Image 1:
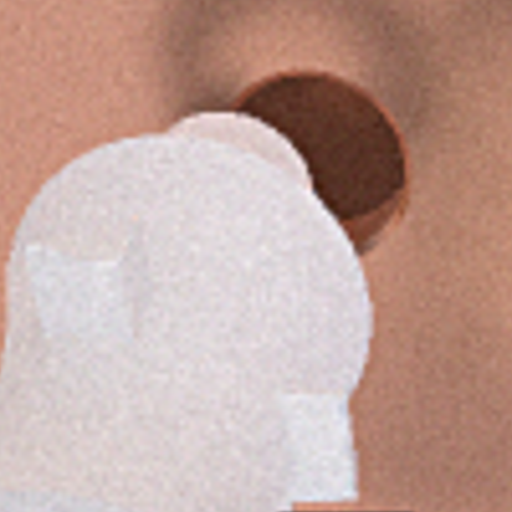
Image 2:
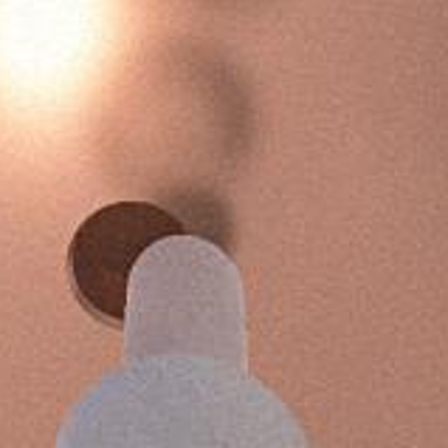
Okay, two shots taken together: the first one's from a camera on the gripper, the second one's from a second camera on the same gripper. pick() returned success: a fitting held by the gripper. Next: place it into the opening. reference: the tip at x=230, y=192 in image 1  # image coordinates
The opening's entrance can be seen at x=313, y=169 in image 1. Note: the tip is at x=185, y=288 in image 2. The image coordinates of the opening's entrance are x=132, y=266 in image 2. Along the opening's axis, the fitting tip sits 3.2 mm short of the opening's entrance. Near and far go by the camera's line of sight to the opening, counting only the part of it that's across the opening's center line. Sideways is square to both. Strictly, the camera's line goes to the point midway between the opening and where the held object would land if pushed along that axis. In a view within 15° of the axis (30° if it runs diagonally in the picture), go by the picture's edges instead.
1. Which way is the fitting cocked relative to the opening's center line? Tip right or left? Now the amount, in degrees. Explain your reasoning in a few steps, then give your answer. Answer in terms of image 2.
Tip at x=185, y=288
10 mm back along its center line: x=184, y=383
If it were straight, that would be at x=189, y=383
The difference has a component of 5.4 px left
At about 10.96 px/mm, that's 5.4 / 10.96 = 0.5 mm
Its tail end leans asin(0.5 / 10) = 3° that way, so its tip points right
=> 3° right
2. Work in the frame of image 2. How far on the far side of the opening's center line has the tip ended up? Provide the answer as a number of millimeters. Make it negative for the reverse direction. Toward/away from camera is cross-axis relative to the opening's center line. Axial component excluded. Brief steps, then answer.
Image 2: tip at x=185, y=288, opening at x=132, y=266
Image 1: tip at x=230, y=192, opening at x=313, y=169
Let g be the gap along the axis, d the offset away from image 2's camera, and s the offset to the right in image 2
s ≈ 5.4 mm
In image 2 it looks 1.6 mm out along the axis: 0.65 g + 0.76 d - 0.02 s = 1.6
In image 1 it looks 3.7 mm out along the axis: 0.4 g - 0.83 d + 0.39 s = 3.7
Solving: g = 3.1 mm, d = -0.4 mm
=> -0.4
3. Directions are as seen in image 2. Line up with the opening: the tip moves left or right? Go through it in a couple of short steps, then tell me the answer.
Tip at x=185, y=288, opening at x=132, y=266
Gap along the axis ≈ 3.2 mm
Pushed straight in, it lands at x=184, y=262
Its miss has a component of 51.6 px right
Scale that way ≈ 9.62 px/mm
Offset = 51.6 / 9.62 = 5.4 mm
=> Left
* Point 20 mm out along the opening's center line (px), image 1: x=267, y=293
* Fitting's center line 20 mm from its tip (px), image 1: x=188, y=321
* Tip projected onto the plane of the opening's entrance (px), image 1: x=238, y=175
